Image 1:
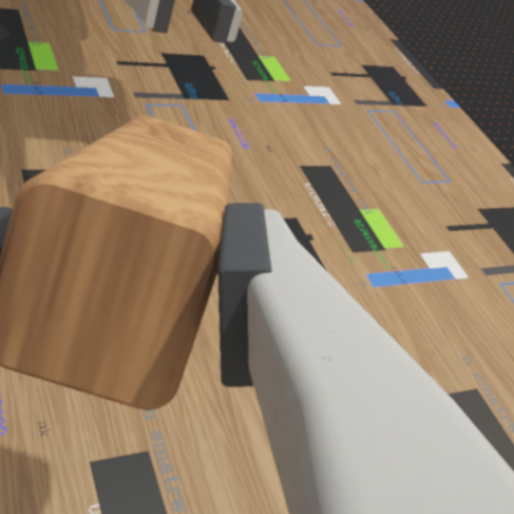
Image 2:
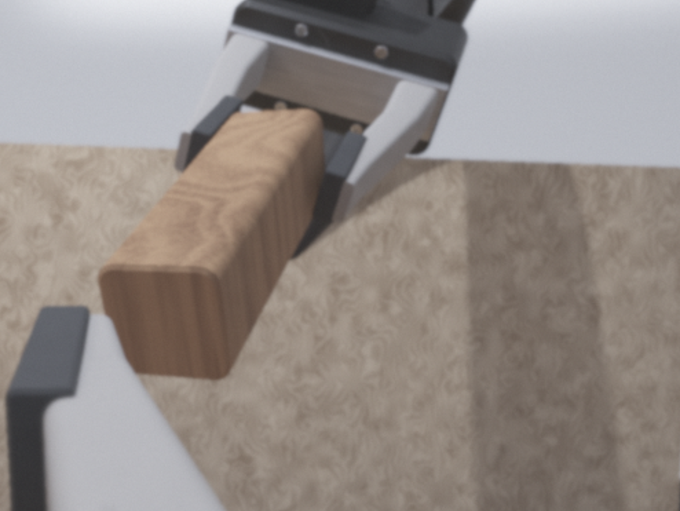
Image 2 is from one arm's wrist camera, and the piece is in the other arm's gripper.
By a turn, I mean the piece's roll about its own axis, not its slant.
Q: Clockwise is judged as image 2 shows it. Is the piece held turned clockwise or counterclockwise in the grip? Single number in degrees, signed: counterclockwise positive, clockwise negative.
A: 19
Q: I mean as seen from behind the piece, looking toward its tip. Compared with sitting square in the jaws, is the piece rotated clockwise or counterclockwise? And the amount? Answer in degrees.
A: clockwise, 19°
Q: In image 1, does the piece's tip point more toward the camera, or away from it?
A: away
